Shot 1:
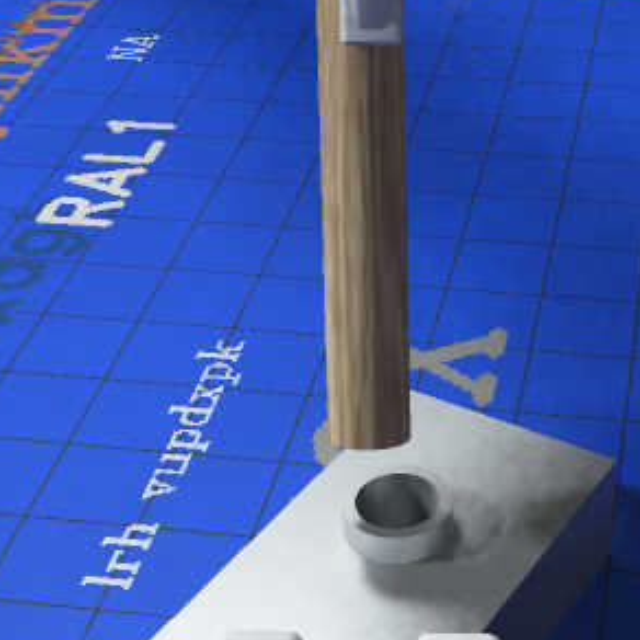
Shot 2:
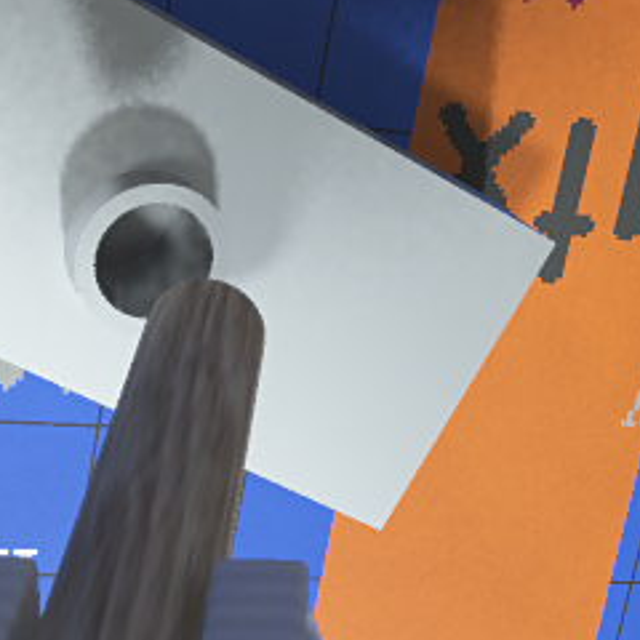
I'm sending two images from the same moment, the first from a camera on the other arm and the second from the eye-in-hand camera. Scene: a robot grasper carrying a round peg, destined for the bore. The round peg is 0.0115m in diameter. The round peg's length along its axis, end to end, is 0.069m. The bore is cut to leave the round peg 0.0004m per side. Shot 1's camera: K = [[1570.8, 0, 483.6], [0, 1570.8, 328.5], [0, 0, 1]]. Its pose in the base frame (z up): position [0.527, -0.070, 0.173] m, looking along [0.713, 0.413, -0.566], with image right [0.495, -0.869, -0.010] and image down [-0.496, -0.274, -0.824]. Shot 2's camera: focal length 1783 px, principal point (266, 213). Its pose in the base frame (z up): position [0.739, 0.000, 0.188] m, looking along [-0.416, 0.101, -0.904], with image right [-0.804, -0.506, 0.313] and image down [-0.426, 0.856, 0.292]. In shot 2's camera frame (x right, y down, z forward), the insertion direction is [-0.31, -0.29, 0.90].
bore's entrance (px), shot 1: (397, 500)
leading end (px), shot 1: (369, 438)
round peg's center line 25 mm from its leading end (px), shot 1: (365, 261)
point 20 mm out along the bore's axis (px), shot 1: (391, 389)
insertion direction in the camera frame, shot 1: [0.01, 0.82, 0.57]
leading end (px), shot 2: (205, 335)
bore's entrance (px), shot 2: (154, 261)
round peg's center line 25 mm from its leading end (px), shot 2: (177, 444)
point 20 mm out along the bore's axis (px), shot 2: (210, 331)
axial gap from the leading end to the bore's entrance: 0.0129 m
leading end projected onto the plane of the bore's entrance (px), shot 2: (169, 290)
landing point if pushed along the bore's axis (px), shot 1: (374, 508)
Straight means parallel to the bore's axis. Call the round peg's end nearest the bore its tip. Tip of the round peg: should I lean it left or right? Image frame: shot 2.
Left.
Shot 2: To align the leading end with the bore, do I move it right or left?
left
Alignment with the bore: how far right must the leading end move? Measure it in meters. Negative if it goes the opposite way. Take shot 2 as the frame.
-0.0015
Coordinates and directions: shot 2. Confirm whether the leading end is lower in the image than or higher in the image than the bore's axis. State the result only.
lower
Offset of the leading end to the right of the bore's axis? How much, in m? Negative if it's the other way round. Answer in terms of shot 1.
-0.0034
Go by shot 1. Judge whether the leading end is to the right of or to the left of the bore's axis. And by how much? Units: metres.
0.0034 m left
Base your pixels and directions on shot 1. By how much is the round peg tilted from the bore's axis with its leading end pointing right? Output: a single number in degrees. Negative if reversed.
-2
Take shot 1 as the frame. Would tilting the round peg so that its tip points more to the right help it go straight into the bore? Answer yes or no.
yes
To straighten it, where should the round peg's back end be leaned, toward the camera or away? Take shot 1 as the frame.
It should be leaned toward the camera.
